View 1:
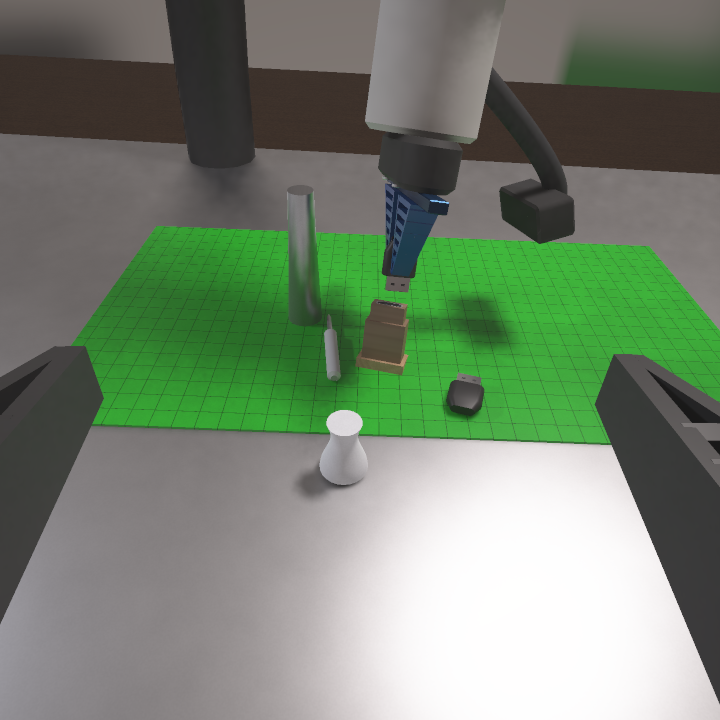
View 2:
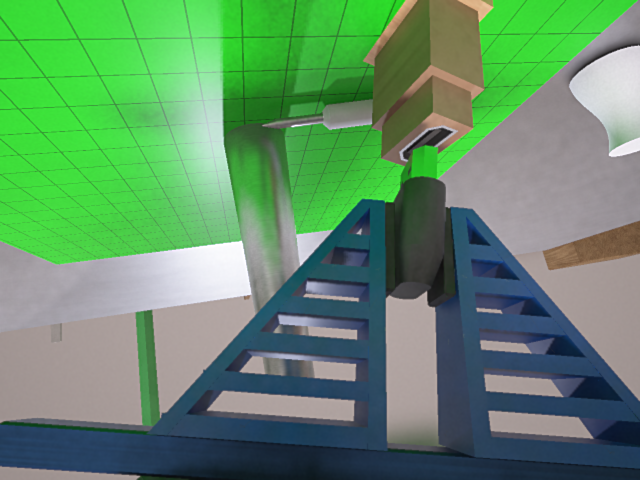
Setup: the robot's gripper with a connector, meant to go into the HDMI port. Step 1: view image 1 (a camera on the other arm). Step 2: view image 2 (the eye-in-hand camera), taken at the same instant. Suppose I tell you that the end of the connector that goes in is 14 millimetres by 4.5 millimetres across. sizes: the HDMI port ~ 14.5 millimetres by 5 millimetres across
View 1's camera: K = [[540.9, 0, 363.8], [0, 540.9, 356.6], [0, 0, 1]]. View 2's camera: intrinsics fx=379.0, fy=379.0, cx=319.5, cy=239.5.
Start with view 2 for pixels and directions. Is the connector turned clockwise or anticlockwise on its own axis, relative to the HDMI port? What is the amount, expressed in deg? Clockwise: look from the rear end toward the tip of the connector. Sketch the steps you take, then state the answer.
Across its tip, its midline runs from [406, 161] to [426, 165]
Matched to the HDMI port, that would run from [408, 160] to [425, 166]
So it's rolled about 20° anticlockwise
Final answer: 20° anticlockwise
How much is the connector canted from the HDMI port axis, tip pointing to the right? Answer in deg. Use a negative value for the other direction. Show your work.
Tip at [416, 163]
20 mm back along its center line: [411, 247]
If it were straight, that would be at [417, 248]
The difference has a component of 5.4 px to the left
At about 5.09 px/mm, that's 5.4 / 5.09 = 1.1 mm
Its rear end leans asin(1.1 / 20) = 3° that way, so its tip points to the right
Final answer: 3
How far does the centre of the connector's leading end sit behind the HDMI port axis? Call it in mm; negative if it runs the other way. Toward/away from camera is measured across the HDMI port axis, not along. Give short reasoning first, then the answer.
View 2: tip at [416, 163], HDMI port at [423, 144]
View 1: tip at [396, 290], HDMI port at [389, 303]
Let g be the gap along the axis, d the offset away from view 2's camera, and s the offset to the right in view 2
s ≈ -1.6 mm
In view 2 it looks 3.9 mm out along the axis: 0.82 g + 0.57 d + 0.01 s = 3.9
In view 1 it looks 2.8 mm across the axis (right is positive): -0.88 d + 0.48 s = 2.8
Solving: g = 7.6 mm, d = -4.1 mm
Final answer: -4.1
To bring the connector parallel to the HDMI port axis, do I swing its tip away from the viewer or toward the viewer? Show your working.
If it were straight, the connector would be seen about 58° from end-on
It's seen about 56° from end-on
Its rear end leans 58 - 56 = 2° toward the viewer, so its tip points away from the viewer
Final answer: toward
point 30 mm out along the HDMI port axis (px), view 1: [396, 254]
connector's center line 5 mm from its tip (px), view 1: [397, 282]
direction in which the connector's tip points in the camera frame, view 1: [-0.12, 0.94, 0.33]
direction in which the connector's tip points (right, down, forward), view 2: [0.14, -0.92, 0.36]
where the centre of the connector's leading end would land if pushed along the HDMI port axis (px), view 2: [416, 134]
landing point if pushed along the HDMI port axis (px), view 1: [394, 302]
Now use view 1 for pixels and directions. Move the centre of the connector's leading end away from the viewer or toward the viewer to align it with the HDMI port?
toward
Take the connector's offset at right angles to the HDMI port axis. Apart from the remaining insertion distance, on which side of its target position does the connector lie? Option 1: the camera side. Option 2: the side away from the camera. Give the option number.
2
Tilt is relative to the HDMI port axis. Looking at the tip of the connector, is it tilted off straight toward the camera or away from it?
Toward
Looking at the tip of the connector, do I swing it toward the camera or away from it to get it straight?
Away
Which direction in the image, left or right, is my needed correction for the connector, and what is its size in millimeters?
Left, 2.8 mm
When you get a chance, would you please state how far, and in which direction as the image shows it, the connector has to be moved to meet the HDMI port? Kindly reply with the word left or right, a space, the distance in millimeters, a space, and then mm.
left 2.8 mm
